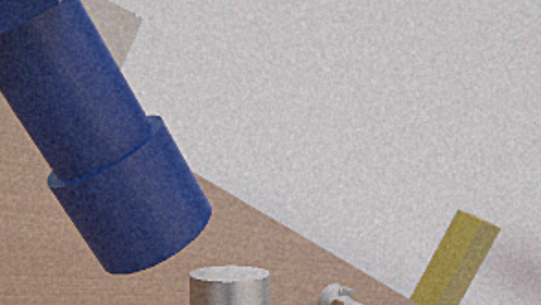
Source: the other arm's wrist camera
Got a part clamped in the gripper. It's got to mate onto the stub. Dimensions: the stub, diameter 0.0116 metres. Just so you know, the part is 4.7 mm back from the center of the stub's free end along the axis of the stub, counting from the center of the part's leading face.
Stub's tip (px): [229, 273]
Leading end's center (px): [157, 237]
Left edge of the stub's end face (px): [189, 274]
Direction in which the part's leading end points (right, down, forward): [0.43, 0.78, 0.46]
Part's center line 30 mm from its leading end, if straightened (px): [152, 23]
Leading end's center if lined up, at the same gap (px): [229, 240]
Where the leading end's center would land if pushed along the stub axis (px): [158, 268]

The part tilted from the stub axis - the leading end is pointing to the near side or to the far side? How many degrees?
Far side, 18°

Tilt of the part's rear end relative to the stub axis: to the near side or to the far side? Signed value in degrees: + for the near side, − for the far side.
+18

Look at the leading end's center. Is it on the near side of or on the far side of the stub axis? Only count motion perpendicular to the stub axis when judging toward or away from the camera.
Far side

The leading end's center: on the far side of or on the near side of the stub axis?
Far side
